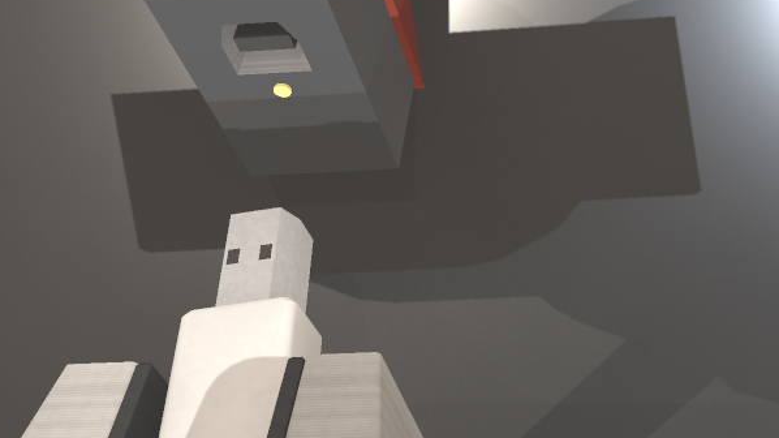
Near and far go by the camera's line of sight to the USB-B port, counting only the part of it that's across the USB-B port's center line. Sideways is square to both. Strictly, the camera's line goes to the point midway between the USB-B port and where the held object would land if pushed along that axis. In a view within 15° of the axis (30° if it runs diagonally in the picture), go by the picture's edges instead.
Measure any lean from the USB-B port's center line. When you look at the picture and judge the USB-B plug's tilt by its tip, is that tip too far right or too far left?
The tip is too far left.

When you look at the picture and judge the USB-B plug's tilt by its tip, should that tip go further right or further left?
The tip should go further right.

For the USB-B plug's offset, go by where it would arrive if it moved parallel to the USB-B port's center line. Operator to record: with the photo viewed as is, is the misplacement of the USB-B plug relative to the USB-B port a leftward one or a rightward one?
Rightward

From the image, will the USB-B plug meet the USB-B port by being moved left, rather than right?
Yes

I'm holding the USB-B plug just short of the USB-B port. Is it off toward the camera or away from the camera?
It's off away from the camera.

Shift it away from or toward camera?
Toward

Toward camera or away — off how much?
13.9 mm away from the camera.
